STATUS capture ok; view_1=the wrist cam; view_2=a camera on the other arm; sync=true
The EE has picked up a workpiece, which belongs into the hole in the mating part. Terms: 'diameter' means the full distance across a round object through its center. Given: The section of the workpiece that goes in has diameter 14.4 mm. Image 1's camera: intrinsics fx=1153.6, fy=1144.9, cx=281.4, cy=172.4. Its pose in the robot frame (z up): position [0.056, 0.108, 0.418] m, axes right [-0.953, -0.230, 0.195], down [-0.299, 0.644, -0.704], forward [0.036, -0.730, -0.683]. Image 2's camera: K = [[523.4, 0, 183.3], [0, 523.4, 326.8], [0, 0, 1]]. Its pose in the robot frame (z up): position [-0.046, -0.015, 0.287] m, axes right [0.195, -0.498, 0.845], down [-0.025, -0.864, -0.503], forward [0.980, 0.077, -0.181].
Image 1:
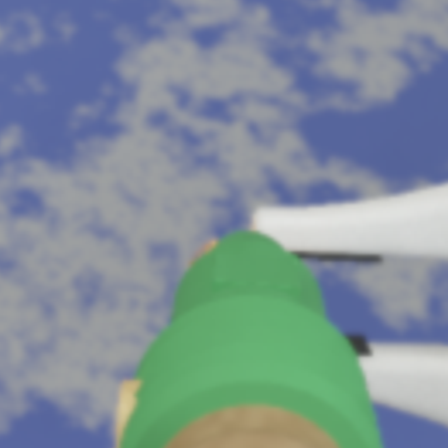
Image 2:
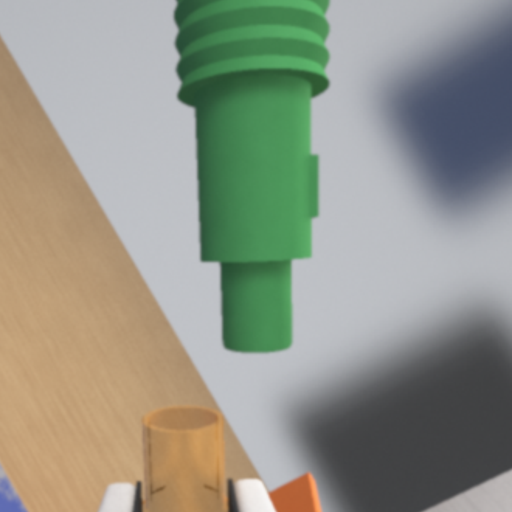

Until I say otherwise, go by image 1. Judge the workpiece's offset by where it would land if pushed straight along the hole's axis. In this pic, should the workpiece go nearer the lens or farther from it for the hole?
Farther
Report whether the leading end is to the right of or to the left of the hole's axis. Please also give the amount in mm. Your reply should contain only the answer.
Right, 2 mm
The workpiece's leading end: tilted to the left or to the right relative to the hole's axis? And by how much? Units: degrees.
0°
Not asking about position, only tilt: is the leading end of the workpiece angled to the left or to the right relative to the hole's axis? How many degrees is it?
0°
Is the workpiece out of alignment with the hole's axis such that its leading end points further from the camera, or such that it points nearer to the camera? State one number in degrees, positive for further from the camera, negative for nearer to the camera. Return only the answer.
-1
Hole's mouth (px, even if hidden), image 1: (234, 326)
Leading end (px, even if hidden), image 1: (247, 270)
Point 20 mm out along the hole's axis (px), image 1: (234, 371)
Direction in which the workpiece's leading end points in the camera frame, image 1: [-0.03, -0.25, 0.97]
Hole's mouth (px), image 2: (182, 417)
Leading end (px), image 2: (257, 346)
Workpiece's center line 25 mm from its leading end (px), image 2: (254, 223)
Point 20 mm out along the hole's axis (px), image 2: (180, 325)
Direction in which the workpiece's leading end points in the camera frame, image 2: [0.04, 0.99, 0.16]
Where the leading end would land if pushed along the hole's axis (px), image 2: (257, 417)
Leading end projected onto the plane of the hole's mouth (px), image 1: (247, 242)
